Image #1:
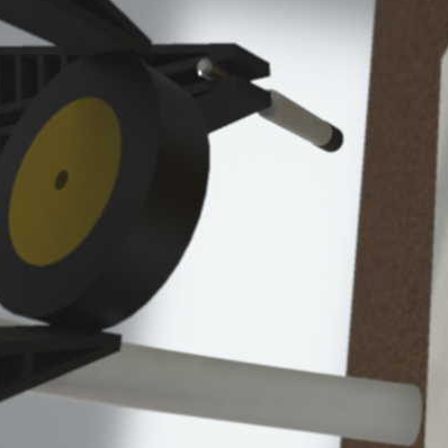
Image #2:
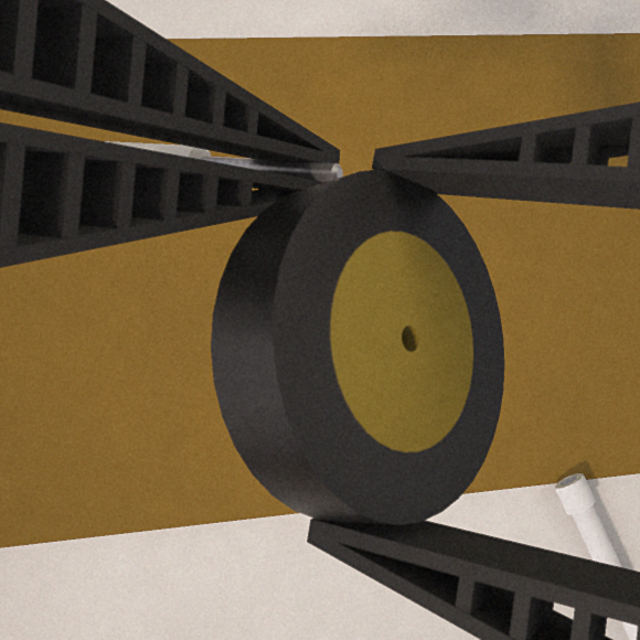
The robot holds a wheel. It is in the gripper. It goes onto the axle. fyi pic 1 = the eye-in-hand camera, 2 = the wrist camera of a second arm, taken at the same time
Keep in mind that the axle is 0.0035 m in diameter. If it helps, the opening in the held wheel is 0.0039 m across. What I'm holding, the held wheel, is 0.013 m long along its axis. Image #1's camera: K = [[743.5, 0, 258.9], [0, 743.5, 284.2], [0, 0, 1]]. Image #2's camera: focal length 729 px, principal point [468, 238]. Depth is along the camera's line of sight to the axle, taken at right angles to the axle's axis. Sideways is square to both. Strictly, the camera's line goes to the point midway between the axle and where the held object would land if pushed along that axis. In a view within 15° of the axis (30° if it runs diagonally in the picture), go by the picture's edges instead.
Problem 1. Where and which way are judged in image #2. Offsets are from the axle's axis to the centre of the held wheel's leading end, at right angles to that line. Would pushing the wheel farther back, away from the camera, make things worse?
No
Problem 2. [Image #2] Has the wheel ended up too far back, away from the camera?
No
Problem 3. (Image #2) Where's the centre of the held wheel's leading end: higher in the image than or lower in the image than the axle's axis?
Lower
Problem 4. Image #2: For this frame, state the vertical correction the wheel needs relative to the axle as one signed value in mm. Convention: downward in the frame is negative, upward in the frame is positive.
+29 mm
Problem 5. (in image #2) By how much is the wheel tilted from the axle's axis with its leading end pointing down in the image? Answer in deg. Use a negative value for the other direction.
14
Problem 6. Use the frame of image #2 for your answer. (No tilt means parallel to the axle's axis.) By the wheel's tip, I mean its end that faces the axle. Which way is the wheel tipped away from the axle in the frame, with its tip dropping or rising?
dropping
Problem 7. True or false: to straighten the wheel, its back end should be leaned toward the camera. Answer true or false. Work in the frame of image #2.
false
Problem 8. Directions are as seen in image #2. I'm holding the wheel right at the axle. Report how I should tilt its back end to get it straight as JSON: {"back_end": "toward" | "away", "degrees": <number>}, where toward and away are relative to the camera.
{"back_end": "away", "degrees": 15}
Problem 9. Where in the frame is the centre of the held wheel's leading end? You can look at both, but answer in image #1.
[115, 204]
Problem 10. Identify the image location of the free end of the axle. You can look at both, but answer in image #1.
[202, 65]
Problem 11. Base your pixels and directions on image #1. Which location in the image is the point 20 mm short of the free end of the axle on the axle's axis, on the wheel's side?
[145, 33]
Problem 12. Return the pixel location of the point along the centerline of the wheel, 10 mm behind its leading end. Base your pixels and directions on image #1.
[73, 185]
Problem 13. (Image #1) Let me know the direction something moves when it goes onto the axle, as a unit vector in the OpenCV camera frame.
[0.44, 0.02, 0.90]
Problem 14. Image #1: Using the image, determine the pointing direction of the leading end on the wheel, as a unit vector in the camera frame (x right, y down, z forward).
[0.63, 0.27, 0.73]
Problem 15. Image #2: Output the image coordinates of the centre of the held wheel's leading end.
[347, 347]
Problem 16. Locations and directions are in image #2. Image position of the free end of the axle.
[339, 173]
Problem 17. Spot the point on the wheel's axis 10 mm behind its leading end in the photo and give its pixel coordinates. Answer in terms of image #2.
[396, 340]
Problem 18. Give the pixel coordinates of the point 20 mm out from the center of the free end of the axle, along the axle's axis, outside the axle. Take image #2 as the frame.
[441, 179]
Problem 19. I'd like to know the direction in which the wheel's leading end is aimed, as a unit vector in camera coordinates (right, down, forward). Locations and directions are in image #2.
[-0.81, 0.18, 0.55]
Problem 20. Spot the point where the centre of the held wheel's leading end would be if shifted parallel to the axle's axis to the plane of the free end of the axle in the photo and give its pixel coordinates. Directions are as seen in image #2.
[281, 336]
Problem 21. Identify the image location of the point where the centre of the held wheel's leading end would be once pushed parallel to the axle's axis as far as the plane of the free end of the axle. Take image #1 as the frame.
[152, 211]
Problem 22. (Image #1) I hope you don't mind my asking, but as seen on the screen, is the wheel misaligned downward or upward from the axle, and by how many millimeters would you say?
Downward, 31 mm
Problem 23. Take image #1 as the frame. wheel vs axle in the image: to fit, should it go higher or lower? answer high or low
high
